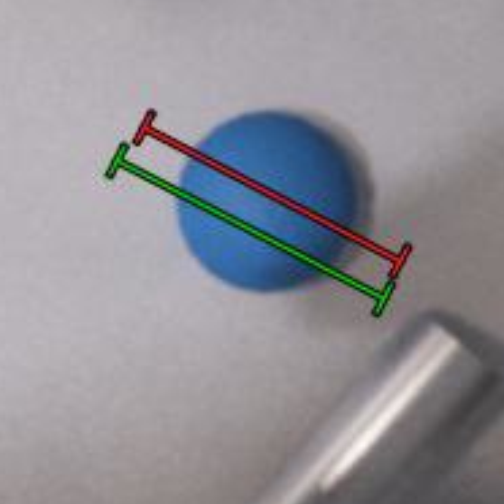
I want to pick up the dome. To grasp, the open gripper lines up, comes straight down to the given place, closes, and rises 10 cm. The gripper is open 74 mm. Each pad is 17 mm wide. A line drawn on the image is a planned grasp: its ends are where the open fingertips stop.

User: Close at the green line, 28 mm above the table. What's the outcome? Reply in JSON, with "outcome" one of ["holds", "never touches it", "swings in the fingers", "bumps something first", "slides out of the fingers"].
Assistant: {"outcome": "never touches it"}
